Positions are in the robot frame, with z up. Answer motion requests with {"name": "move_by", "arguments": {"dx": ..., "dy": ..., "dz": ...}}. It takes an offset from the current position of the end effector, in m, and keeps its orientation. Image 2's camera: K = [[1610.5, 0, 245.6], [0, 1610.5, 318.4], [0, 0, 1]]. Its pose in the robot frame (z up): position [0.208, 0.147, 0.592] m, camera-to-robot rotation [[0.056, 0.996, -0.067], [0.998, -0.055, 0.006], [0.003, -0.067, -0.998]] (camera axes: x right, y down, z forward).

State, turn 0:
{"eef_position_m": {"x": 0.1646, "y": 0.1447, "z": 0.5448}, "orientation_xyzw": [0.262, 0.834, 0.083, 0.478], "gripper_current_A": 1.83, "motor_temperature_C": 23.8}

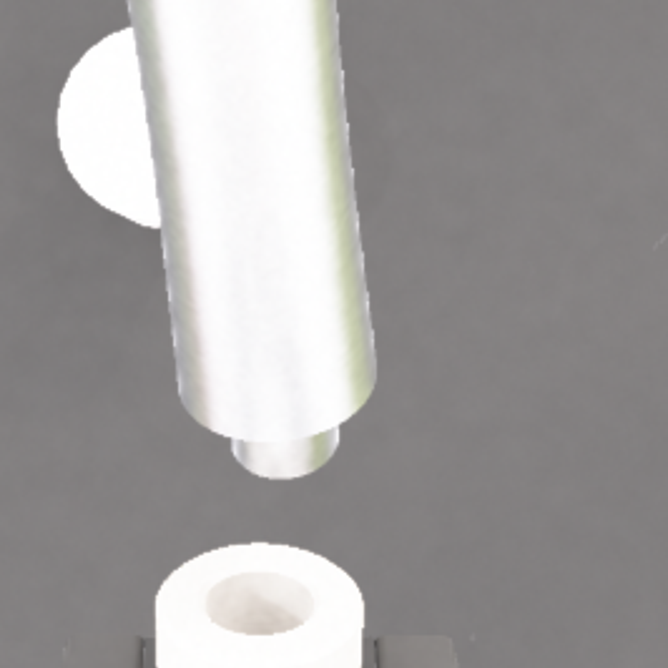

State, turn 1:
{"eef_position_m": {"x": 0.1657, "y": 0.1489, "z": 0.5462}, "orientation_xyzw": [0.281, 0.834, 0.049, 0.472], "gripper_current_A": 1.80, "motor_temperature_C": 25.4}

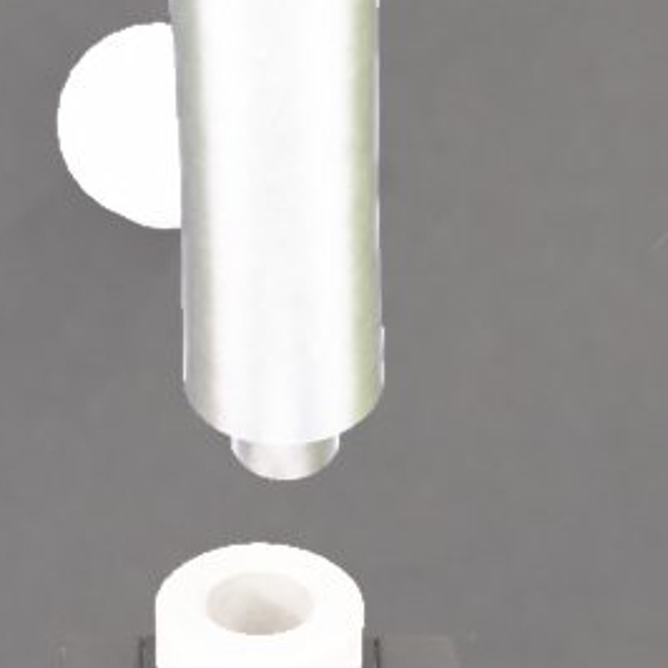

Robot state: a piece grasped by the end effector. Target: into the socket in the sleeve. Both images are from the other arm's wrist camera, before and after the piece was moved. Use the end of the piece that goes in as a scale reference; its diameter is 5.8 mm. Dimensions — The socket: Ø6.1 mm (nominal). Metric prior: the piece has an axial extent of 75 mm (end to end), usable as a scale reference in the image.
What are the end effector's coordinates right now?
{"x": 0.1657, "y": 0.1489, "z": 0.5462}
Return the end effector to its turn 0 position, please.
{"name": "move_by", "arguments": {"dx": -0.0011, "dy": -0.0042, "dz": -0.0014}}
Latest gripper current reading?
1.80 A
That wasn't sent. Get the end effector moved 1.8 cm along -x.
{"name": "move_by", "arguments": {"dx": -0.0180, "dy": 0.0000, "dz": 0.0000}}
